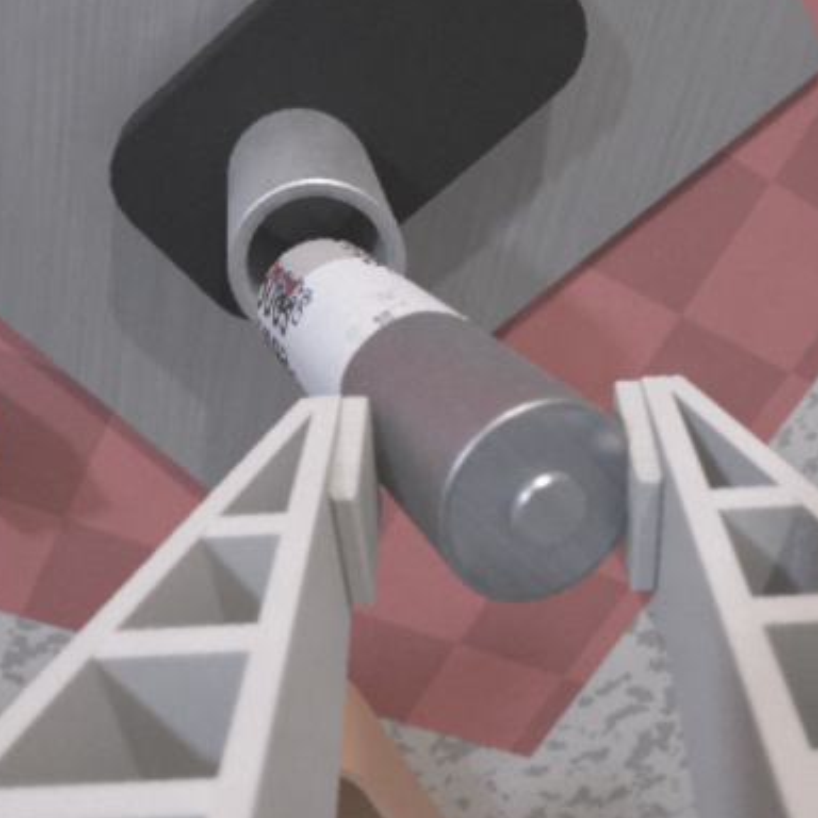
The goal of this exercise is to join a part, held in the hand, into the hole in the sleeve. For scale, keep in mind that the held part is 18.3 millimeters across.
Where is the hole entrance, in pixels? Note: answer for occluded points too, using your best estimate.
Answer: (318, 267)
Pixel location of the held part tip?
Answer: (324, 306)
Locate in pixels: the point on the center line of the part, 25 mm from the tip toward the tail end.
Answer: (384, 361)
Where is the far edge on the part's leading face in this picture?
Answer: (338, 369)
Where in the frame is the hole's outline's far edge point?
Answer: (331, 331)
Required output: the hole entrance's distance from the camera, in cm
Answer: 15.6 cm
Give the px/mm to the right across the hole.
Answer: 6.9
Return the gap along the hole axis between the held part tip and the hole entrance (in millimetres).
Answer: 14.5
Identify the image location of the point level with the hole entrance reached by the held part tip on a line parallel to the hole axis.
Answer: (316, 268)
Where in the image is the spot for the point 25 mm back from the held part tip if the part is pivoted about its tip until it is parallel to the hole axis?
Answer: (341, 392)
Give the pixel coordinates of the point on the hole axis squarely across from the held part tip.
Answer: (326, 306)
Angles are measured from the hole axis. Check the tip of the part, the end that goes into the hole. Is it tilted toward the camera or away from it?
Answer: Away from it
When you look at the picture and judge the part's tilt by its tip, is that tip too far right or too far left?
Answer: The tip is too far left.
